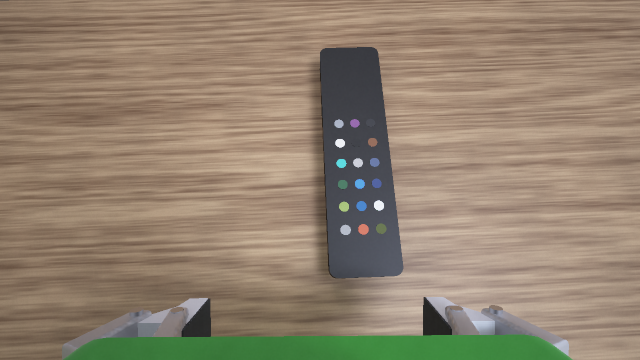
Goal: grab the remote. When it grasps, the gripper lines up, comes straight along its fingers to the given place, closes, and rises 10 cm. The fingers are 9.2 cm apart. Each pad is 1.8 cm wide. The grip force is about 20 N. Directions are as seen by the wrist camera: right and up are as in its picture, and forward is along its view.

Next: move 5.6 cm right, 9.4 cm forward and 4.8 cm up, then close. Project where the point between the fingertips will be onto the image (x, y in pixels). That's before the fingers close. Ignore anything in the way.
(394, 196)

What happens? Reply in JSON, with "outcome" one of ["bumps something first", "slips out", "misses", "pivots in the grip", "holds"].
{"outcome": "bumps something first"}
